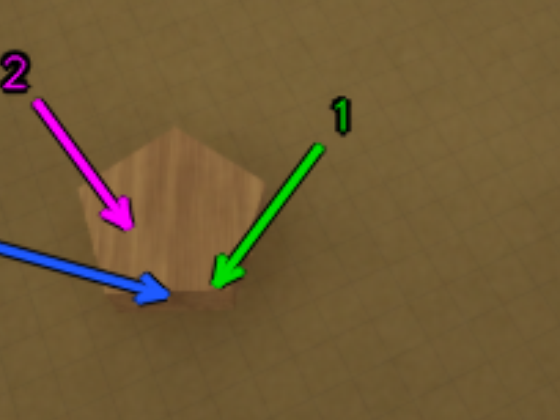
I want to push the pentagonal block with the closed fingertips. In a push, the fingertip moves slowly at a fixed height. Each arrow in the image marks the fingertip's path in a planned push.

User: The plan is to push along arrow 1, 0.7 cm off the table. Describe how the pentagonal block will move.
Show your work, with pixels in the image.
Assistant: The push goes from [318, 148] to [217, 282].
In the image, it goes mostly down.
The center of mass is at [175, 225].
The push's line passes right of the center of mass.
Pushing down, right of the center of mass, turns it clockwise.
Answer: It slides, and turns clockwise by about 50° (seen from above).
